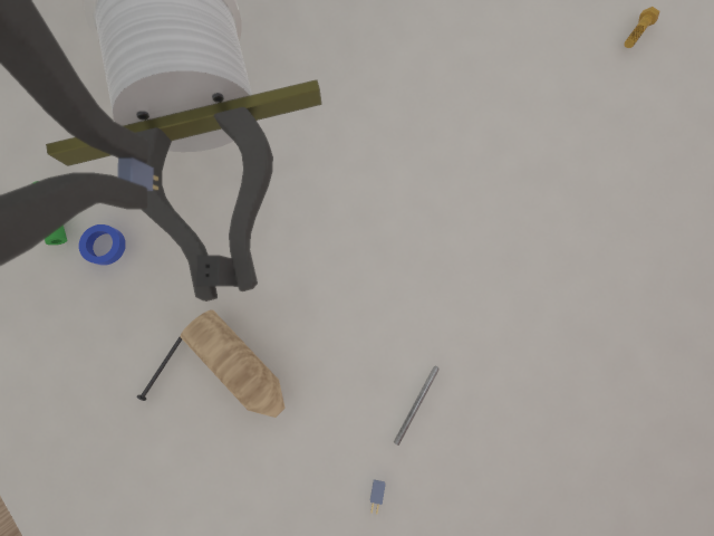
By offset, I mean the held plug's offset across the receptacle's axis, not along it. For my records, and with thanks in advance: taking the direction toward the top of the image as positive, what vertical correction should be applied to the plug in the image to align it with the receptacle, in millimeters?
-24.7 mm
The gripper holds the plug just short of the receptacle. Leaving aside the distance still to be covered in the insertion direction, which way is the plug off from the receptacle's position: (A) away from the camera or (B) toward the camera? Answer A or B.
A
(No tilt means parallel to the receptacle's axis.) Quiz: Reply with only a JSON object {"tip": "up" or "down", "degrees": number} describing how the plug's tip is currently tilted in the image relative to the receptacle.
{"tip": "up", "degrees": 3}
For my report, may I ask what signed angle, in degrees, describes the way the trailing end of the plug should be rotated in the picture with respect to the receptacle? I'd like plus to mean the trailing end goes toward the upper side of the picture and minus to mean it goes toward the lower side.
+3°
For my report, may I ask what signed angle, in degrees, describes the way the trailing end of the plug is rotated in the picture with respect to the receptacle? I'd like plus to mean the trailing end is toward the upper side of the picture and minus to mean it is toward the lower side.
-3°
